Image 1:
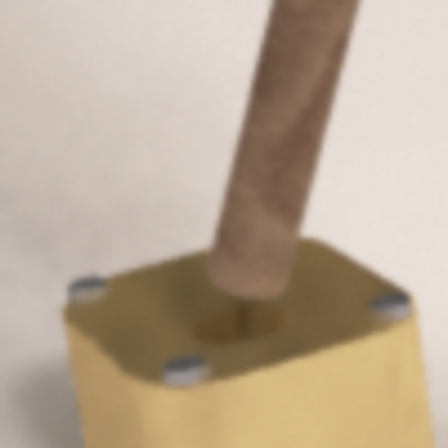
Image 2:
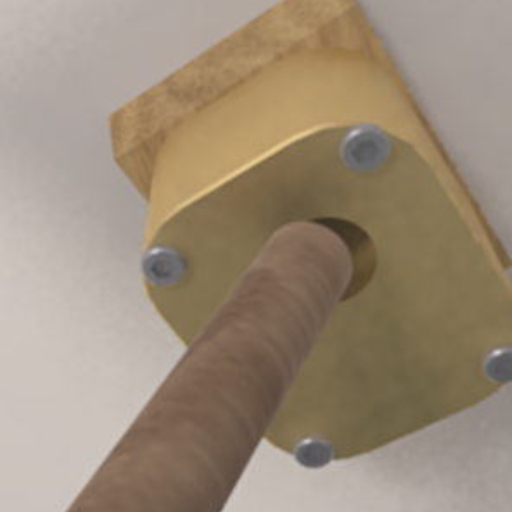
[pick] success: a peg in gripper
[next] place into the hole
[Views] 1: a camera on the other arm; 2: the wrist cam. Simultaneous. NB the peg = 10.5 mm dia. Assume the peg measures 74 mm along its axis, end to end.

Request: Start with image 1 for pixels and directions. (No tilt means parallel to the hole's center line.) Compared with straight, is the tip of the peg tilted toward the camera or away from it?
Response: The tip is tilted 6.9° away from the camera.

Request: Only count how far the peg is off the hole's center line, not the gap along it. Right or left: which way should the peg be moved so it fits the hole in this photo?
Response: left

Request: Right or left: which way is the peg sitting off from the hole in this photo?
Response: right

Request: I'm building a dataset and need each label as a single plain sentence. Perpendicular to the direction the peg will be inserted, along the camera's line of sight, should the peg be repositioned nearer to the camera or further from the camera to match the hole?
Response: It should be repositioned further from the camera.

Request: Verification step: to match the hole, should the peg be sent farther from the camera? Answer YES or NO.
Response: YES

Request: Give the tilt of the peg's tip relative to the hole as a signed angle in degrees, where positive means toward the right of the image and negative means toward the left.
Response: -20.4°

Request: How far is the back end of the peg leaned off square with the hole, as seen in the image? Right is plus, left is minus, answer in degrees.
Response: 20.4°
